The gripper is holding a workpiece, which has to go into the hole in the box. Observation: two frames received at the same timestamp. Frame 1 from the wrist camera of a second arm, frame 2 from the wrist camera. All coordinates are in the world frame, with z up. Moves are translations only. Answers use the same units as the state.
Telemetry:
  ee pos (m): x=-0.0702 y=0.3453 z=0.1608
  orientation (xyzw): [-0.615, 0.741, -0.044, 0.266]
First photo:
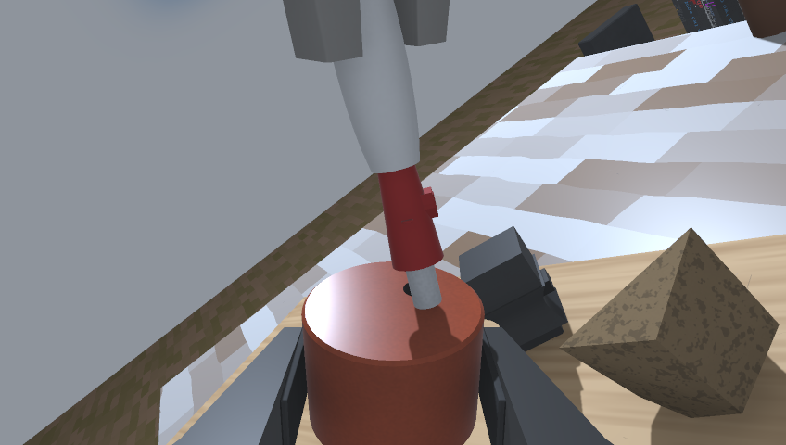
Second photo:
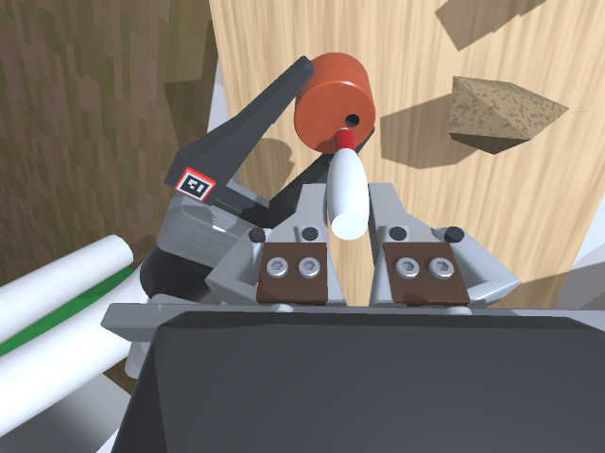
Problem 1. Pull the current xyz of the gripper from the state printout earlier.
x=-0.0702 y=0.3453 z=0.1608
